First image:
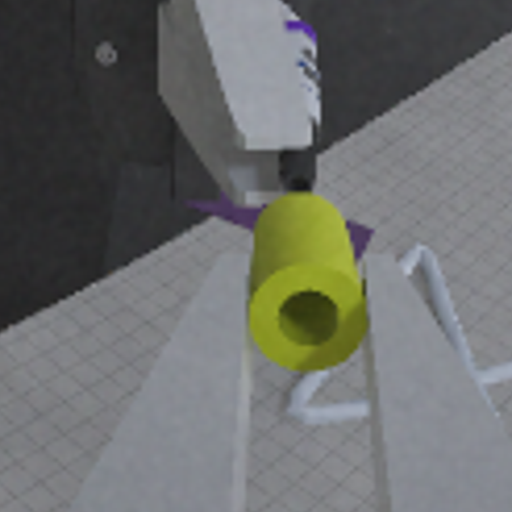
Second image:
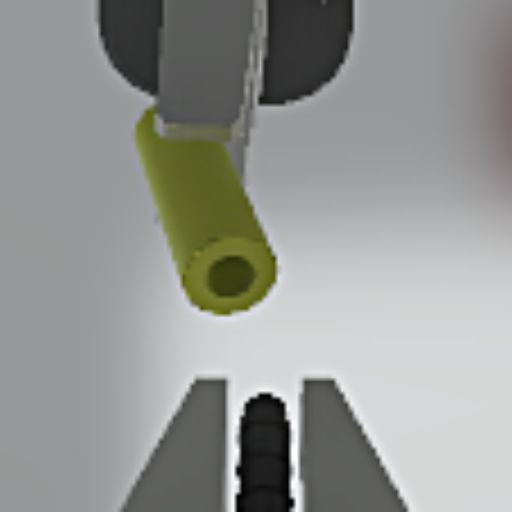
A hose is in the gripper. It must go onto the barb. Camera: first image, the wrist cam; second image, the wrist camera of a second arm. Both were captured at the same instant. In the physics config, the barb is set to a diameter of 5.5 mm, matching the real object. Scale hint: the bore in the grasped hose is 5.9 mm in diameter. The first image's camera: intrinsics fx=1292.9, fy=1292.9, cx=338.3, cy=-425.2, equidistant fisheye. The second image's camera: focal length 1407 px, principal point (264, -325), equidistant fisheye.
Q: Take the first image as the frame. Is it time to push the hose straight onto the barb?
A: No. Swing the hose's rear end 13° farther from the camera, pivoting on its leading end. Move the hose 4 mm farther from the camera. Then slide it straight on.
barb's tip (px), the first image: (298, 185)
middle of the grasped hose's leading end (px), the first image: (300, 236)
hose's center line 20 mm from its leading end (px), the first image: (304, 277)
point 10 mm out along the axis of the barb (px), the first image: (299, 215)
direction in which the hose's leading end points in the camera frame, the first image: [-0.05, 0.28, 0.96]
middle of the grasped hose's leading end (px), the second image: (230, 276)
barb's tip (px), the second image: (264, 409)
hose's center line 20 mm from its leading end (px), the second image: (197, 191)
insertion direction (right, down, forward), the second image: [0.00, 0.18, -0.98]
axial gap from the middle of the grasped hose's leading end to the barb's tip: 24 mm
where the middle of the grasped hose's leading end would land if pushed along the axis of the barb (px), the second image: (225, 408)
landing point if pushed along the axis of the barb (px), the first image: (298, 160)
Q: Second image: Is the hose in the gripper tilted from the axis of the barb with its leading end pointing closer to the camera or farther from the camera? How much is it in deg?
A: 1° closer
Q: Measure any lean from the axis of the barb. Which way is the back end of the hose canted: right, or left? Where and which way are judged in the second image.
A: It's canted left.
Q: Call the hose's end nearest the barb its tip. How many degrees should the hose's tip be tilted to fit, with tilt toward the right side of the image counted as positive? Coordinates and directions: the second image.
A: -13°
